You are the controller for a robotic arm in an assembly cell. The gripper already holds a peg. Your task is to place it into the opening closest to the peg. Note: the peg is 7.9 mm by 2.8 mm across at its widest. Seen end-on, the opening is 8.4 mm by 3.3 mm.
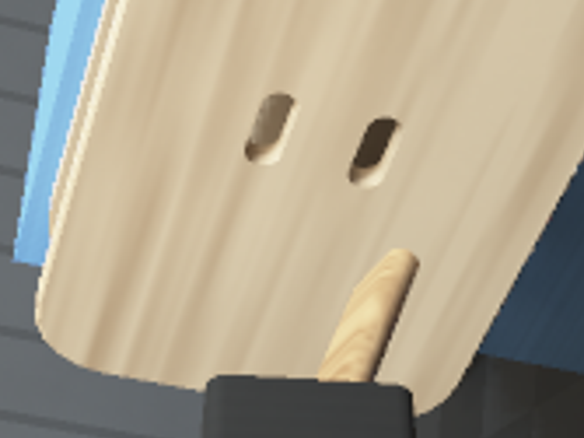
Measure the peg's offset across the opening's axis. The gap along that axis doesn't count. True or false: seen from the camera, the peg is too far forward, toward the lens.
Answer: False
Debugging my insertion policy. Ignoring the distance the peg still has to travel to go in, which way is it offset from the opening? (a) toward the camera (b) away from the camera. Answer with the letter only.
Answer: b
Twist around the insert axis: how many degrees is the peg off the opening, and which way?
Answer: 14°, clockwise
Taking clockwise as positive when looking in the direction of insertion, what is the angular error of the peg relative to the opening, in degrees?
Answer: 14°
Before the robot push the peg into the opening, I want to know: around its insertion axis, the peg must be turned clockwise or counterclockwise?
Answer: Counterclockwise
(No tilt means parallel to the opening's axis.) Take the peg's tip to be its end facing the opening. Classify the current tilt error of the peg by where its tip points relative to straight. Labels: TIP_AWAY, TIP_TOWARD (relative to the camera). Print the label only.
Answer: TIP_AWAY
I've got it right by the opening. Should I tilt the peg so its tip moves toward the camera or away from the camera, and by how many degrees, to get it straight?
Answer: Tip toward the camera, 7°
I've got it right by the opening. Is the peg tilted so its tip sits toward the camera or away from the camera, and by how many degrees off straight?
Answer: Tip away from the camera, 7°
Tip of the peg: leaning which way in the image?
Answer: Right
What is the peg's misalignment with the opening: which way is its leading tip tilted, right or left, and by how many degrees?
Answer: Right, 17 degrees
